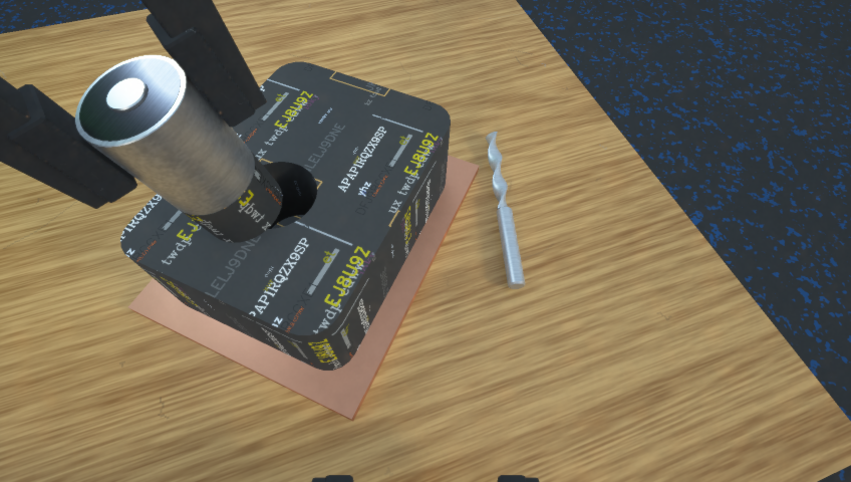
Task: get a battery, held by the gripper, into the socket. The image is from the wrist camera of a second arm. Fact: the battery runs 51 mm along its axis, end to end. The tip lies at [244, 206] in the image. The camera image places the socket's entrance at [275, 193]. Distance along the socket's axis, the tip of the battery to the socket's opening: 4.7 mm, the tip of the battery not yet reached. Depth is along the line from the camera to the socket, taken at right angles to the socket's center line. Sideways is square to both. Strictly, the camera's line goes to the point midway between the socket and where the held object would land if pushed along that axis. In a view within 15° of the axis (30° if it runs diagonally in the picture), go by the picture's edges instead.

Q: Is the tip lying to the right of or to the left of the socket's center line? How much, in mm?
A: left, 10.6 mm
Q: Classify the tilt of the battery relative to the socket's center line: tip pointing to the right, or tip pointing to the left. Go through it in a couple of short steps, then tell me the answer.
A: Tip at [244, 206]
50 mm back along its center line: [129, 97]
If it were straight, that would be at [169, 77]
The difference has a component of 44.7 px to the left
At about 4.86 px/mm, that's 44.7 / 4.86 = 9.2 mm
Its back end leans asin(9.2 / 50) = 11° that way, so its tip points to the right
So: right
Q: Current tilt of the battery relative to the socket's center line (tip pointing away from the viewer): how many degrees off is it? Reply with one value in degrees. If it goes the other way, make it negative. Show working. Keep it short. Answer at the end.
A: If it were straight, the battery would be seen about 41° from end-on
It's seen about 41° from end-on
Its back end leans 41 - 41 = 0°
So: 0
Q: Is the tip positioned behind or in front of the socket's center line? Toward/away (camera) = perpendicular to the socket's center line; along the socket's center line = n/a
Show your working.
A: Tip at [244, 206], socket at [275, 193]
Gap along the axis ≈ 4.7 mm
Pushed straight in, it lands at [249, 214]
Its miss has a component of 9.1 px toward the viewer
Scale that way ≈ 2.32 px/mm
Offset = 9.1 / 2.32 = 3.9 mm
So: in front
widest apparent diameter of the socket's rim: 87 px
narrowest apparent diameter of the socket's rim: 64 px
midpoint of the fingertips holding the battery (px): [177, 142]
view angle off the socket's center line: 41°
